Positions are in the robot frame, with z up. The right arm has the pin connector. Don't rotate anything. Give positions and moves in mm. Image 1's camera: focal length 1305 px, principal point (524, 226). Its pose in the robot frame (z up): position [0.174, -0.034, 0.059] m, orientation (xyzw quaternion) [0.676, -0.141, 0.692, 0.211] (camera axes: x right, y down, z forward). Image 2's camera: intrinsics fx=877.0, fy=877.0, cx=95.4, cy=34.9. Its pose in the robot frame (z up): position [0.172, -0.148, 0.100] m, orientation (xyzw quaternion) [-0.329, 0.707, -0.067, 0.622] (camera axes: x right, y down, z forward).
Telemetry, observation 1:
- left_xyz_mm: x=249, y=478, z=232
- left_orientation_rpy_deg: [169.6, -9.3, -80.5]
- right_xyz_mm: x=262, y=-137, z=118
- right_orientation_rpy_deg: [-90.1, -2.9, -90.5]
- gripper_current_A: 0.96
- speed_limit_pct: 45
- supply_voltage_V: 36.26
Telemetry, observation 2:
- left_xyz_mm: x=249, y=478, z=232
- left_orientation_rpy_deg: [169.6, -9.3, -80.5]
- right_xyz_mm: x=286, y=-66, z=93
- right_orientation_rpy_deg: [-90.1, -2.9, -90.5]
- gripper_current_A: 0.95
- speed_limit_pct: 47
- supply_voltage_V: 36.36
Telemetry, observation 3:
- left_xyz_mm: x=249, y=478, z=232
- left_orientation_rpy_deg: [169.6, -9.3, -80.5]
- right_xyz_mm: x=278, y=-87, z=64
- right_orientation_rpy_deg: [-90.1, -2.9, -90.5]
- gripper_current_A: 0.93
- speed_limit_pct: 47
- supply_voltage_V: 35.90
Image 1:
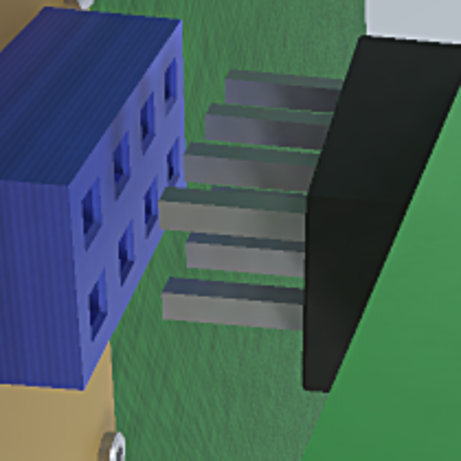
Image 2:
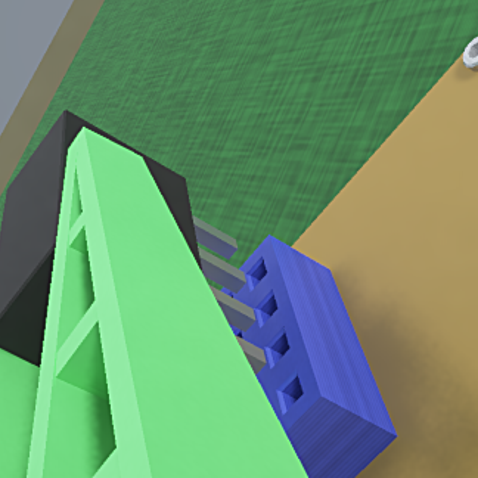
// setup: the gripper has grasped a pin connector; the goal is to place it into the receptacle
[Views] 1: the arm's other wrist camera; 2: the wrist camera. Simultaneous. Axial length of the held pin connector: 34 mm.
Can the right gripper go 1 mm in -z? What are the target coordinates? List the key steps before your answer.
Now at x=278, y=-87, z=64
Move by x=0, y=0, z=-1
x: 278 + 0 = 278
y: -87 + 0 = -87
z: 64 - 1 = 63
=> x=278, y=-87, z=63

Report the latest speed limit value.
47%
